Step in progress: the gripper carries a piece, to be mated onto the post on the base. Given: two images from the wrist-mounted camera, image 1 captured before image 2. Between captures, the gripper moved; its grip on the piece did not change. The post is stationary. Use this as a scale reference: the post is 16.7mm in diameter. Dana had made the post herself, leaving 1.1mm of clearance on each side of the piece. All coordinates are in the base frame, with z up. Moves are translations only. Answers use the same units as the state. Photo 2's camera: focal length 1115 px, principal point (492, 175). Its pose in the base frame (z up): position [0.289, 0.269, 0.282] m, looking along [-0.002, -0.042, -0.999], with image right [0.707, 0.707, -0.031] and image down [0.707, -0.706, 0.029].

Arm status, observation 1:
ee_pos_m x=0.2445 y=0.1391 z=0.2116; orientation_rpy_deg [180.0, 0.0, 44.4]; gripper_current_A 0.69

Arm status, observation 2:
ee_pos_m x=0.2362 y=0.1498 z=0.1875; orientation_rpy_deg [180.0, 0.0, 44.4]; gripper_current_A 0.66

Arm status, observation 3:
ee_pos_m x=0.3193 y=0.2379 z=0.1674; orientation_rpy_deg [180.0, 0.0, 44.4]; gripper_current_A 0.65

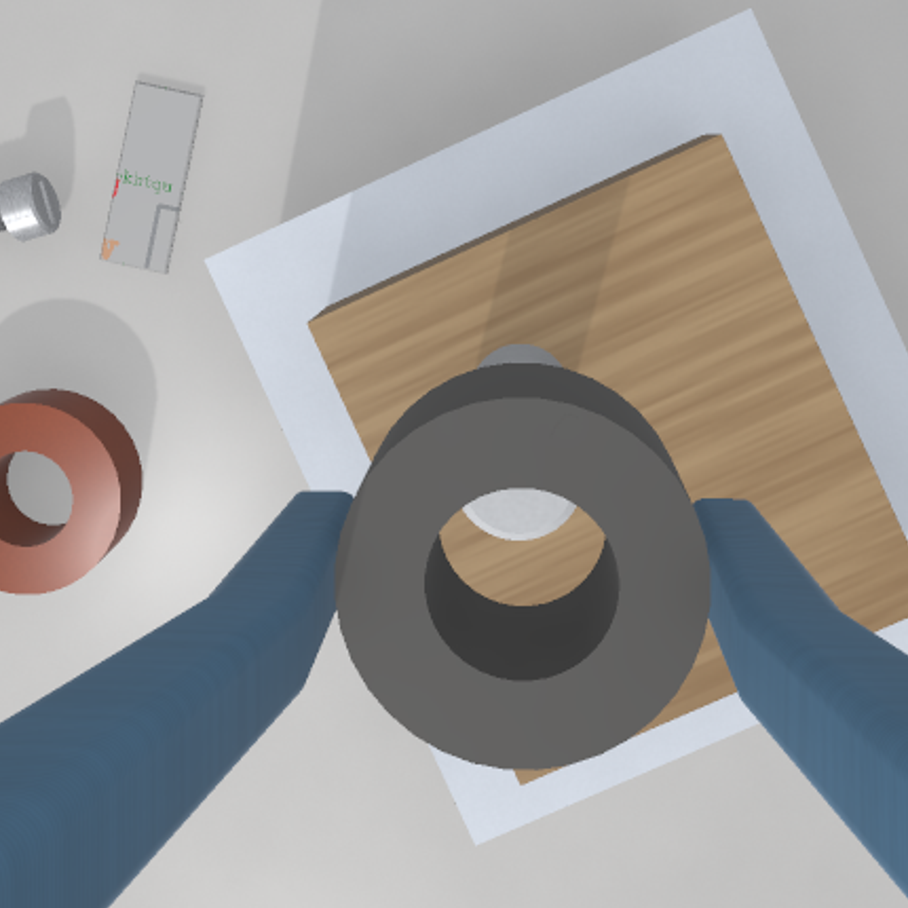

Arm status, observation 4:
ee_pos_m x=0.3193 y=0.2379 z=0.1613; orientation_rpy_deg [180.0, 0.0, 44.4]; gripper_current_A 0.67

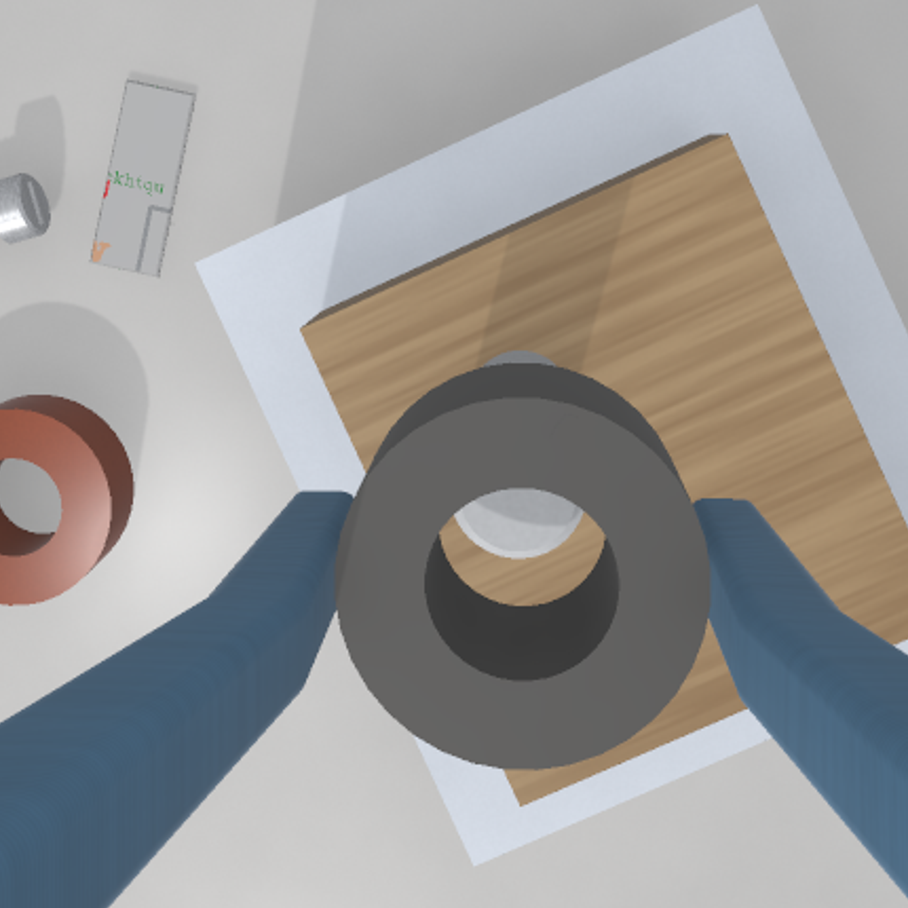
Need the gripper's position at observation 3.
x=0.3193 y=0.2379 z=0.1674
